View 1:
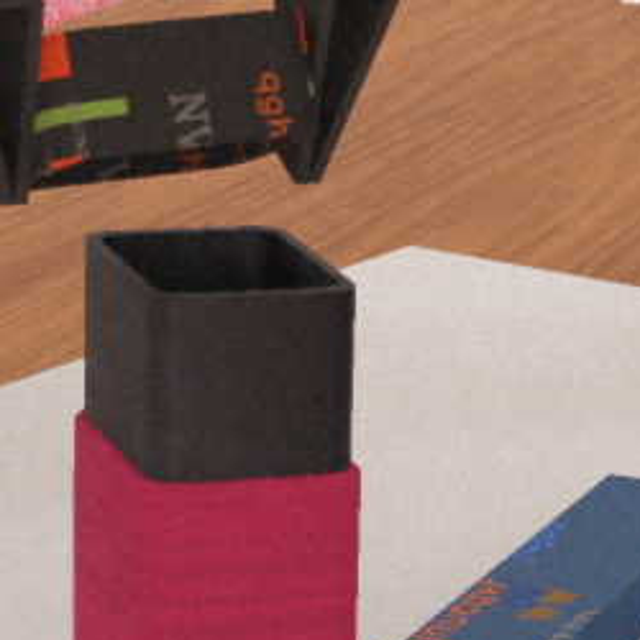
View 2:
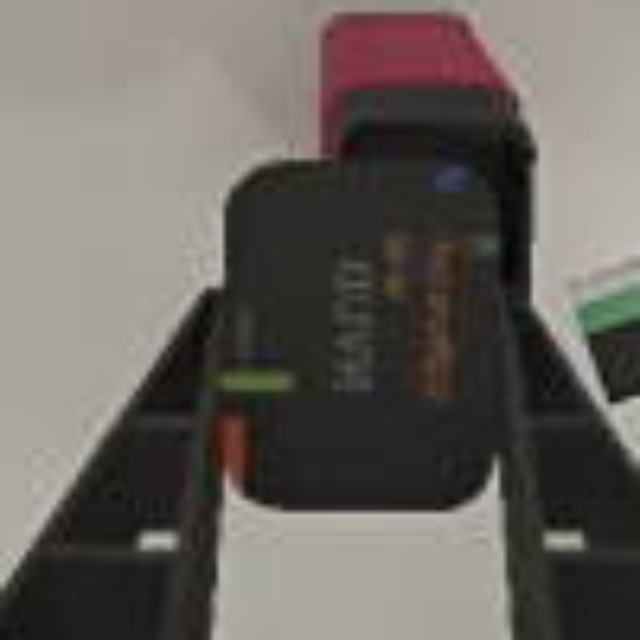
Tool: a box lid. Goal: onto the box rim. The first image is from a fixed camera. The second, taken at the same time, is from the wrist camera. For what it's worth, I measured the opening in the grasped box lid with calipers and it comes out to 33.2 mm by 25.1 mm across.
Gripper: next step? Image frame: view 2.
Tilt the box lid's back end 19.0° to the far side, pivoting on its leading end. Shift the box lid 10.1 mm right and 4.3 mm to the near side. Then slide it straight on.
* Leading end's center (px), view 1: [155, 163]
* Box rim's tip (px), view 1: [218, 260]
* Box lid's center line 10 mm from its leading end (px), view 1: [141, 73]
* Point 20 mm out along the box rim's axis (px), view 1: [220, 87]
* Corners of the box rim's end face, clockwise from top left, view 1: [77, 231], [277, 224], [364, 290], [153, 299]
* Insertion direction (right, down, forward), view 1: [-0.07, 0.94, 0.32]
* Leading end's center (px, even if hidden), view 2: [365, 332]
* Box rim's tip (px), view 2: [435, 249]
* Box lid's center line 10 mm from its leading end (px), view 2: [361, 336]
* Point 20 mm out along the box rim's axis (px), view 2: [450, 303]
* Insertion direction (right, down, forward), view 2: [-0.04, -0.28, 0.96]
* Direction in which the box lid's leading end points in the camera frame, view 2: [0.04, 0.04, 1.00]
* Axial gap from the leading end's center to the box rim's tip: 12.8 mm
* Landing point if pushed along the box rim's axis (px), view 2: [361, 296]
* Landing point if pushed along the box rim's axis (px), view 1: [154, 276]

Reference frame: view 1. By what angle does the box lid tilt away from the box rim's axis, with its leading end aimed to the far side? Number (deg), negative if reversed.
-16.5

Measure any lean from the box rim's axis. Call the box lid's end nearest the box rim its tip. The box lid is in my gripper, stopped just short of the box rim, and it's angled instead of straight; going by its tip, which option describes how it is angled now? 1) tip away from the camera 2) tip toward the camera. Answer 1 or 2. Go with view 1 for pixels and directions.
2

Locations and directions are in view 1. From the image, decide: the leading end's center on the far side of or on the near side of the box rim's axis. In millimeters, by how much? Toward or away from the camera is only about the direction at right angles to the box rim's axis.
8.4 mm to the near side

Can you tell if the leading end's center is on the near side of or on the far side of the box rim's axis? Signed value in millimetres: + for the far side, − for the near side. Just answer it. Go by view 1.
-8.4

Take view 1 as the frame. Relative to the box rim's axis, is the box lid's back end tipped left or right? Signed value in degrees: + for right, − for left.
-9.7

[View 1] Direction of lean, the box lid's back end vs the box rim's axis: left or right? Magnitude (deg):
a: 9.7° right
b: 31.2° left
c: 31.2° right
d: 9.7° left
d
